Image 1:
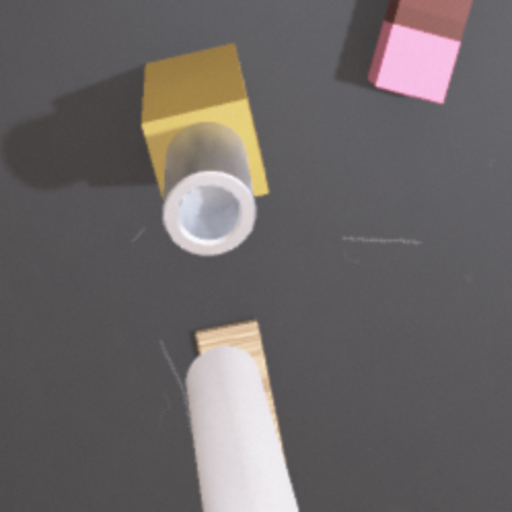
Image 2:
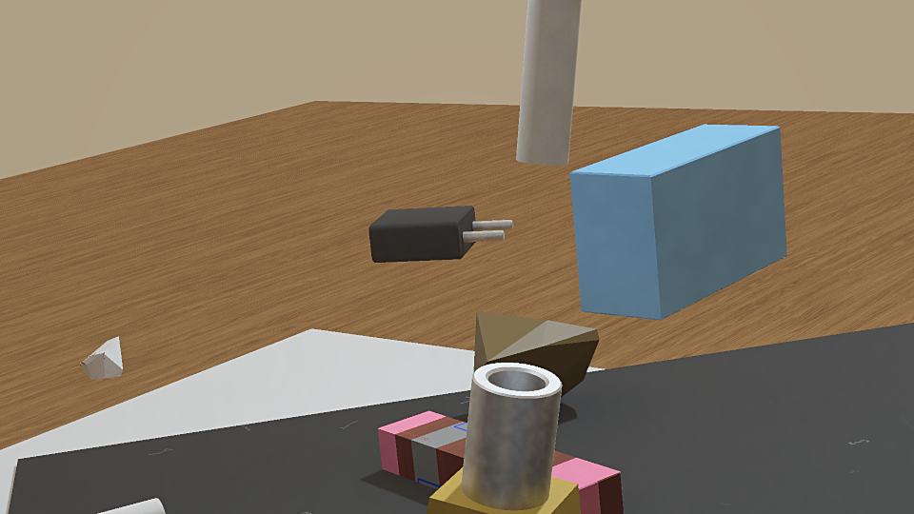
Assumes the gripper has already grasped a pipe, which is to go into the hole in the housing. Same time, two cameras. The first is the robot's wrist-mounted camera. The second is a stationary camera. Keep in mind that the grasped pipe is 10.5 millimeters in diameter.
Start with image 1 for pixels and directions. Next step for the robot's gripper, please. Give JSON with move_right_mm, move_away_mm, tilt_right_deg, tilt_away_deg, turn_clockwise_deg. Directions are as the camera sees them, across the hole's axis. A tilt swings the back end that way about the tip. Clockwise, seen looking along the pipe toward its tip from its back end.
{"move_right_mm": -0.5, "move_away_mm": 0.0, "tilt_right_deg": -5, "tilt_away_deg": 5, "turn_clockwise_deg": 0}
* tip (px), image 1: (222,379)
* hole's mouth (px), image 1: (209,215)
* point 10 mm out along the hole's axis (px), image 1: (211,241)
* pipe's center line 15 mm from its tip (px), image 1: (238,453)
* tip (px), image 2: (542,161)
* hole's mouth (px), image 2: (517,378)
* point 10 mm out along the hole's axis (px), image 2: (522,334)
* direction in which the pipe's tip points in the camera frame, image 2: [-0.07, 0.98, 0.19]
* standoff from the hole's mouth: 46.9 mm
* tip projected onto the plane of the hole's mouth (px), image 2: (518,378)
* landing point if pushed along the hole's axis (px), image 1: (212,214)
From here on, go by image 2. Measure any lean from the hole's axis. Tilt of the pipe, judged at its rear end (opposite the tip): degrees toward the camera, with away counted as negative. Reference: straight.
-7°
